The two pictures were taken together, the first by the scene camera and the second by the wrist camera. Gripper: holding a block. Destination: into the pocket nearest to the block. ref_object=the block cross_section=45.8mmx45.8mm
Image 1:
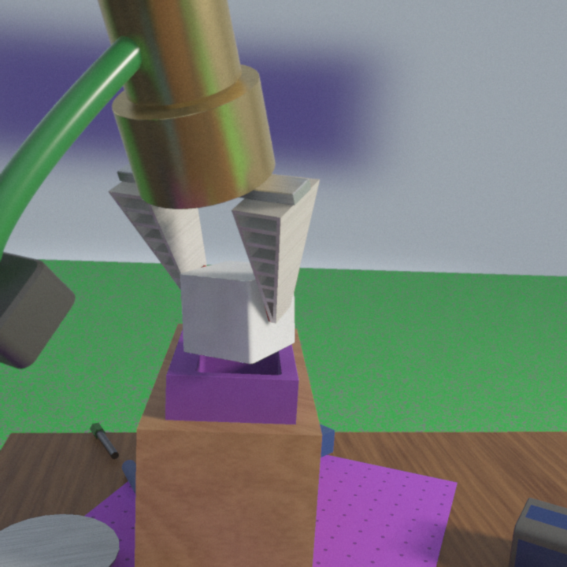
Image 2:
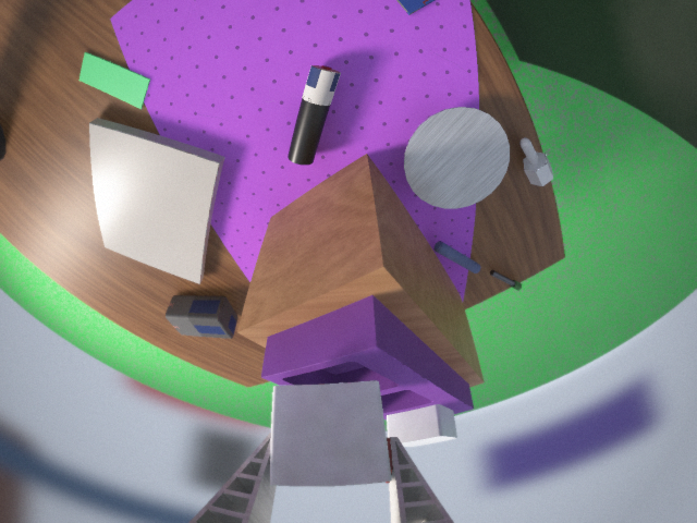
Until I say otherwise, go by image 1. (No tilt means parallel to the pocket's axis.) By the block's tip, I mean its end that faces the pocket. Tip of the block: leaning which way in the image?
Right
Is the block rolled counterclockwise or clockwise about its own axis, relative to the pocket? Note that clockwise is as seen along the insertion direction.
Clockwise
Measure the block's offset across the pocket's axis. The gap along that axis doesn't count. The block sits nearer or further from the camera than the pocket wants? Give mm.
Nearer, 10.3 mm.
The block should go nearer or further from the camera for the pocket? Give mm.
Further, 10.3 mm.
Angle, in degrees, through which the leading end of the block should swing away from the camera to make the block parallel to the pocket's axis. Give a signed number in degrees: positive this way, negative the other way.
0
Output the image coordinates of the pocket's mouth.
[239, 360]
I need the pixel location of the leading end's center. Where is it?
[240, 346]
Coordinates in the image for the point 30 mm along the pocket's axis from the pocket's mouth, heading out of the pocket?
[241, 309]
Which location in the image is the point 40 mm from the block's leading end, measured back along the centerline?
[238, 276]
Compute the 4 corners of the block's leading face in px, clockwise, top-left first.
[181, 351], [230, 331], [296, 341], [251, 364]
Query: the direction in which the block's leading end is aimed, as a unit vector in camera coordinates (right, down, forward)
[0.02, 0.98, 0.20]
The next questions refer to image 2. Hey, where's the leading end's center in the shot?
[329, 399]
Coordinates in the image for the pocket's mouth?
[342, 384]
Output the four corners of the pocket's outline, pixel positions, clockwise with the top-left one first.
[279, 379], [353, 360], [401, 385], [334, 400]
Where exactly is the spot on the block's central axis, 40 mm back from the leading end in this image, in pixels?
[333, 479]
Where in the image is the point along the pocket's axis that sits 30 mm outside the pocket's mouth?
[342, 438]
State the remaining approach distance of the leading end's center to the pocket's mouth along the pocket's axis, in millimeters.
11.3 mm
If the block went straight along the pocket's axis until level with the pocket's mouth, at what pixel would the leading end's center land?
[330, 379]
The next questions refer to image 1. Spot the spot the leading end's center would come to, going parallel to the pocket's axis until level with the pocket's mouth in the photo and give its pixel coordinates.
[239, 365]
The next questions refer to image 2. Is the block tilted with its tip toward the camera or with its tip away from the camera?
It's tilted 2° with its tip away from the camera.
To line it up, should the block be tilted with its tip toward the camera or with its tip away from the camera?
Tilt it 2° with its tip toward the camera.
